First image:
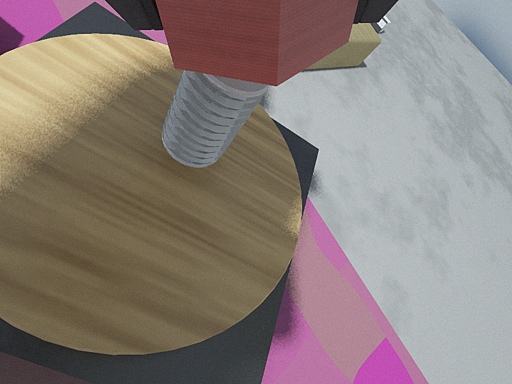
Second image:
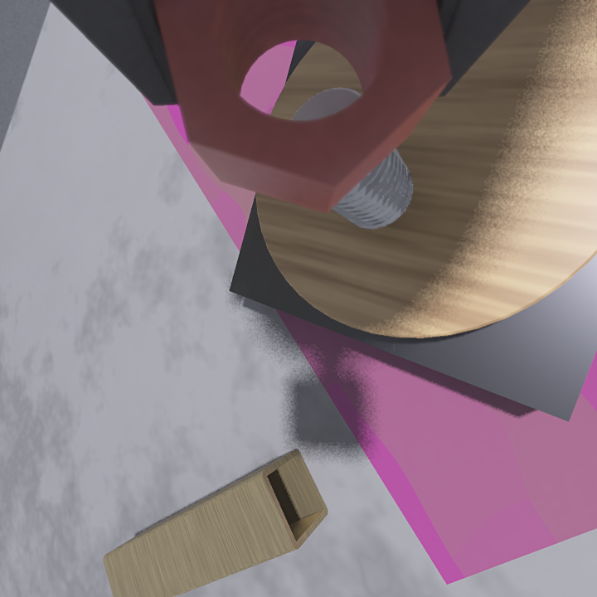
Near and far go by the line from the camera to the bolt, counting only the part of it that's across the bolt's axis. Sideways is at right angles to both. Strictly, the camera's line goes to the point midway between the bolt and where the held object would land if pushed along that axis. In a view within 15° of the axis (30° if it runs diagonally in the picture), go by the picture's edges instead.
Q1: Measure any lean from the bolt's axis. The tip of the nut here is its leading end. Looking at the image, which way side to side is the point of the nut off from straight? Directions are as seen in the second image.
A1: Left
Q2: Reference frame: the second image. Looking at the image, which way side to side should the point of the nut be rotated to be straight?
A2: Right
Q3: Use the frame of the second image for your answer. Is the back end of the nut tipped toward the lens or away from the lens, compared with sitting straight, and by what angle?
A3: Toward the lens, 23°
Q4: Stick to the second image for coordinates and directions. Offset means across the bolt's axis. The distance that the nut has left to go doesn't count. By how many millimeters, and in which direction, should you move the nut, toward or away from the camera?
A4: 1.5 mm toward the camera
